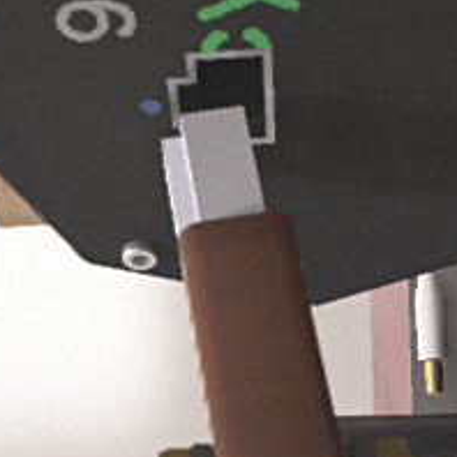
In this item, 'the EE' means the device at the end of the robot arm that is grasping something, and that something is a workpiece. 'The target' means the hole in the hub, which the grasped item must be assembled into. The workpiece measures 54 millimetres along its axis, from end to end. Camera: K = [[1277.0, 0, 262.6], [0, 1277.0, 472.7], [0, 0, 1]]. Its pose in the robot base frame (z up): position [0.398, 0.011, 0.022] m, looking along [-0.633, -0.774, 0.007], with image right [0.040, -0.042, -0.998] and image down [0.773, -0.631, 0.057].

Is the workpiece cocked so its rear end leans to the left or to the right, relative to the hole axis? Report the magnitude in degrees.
7° right
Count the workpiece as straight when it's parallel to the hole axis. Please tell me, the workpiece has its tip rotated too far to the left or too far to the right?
Too far to the left.
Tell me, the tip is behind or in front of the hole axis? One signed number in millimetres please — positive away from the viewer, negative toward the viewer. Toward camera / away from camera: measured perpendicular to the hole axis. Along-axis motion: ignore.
4.1
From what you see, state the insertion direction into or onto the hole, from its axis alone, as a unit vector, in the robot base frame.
[-0.98, 0.20, 0.00]
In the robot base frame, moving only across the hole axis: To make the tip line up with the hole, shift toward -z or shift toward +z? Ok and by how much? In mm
2.3 mm -z
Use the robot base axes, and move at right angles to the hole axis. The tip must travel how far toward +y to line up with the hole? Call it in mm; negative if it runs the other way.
3.9
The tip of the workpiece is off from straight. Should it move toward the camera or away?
away
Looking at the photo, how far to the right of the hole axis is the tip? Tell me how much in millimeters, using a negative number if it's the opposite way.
-2.1
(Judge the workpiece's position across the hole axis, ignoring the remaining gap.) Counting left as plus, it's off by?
2.1 mm
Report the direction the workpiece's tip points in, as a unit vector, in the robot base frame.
[-0.96, 0.23, 0.12]
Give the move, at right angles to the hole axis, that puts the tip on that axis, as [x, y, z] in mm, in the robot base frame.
[0.8, 3.9, -2.3]
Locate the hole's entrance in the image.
(232, 99)
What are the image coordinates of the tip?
(214, 146)
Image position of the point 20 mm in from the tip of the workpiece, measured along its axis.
(244, 299)
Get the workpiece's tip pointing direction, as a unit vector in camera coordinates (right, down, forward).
[-0.17, -0.89, 0.43]
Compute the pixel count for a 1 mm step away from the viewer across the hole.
6.9
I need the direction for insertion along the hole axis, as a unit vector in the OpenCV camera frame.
[-0.05, -0.88, 0.47]
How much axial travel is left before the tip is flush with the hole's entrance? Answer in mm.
2.6 mm
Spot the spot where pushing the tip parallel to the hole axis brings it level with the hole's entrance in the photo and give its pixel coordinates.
(213, 127)
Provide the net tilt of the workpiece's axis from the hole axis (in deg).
7
